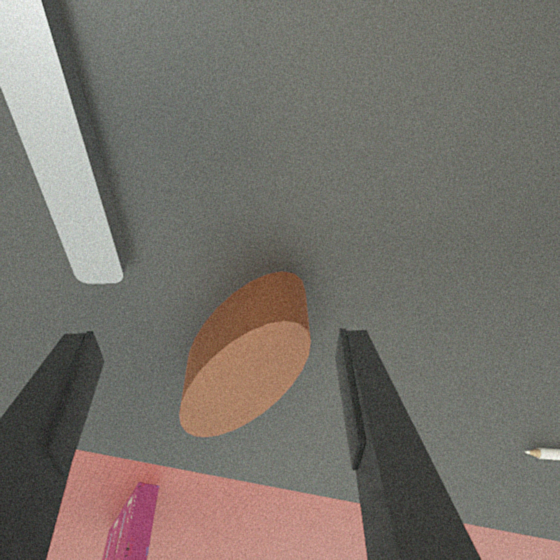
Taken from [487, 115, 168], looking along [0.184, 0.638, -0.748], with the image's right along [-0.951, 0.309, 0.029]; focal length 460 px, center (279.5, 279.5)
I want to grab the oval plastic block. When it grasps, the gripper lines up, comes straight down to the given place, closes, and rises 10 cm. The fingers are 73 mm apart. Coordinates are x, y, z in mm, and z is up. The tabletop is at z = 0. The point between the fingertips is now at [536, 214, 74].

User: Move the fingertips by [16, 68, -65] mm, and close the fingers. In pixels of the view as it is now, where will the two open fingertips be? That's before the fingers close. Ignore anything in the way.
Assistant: [180, 336] and [322, 335]

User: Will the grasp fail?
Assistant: No.

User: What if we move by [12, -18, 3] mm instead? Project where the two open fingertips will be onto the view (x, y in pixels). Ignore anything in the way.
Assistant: [22, 324] and [282, 321]

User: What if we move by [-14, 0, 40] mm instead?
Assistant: [107, 462] and [414, 456]

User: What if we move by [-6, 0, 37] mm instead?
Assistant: [81, 456] and [378, 450]

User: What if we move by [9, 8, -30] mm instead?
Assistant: [112, 302] and [309, 300]

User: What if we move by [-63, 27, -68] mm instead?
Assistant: [305, 229] and [473, 228]

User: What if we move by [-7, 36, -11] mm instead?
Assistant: [177, 378] and [373, 375]
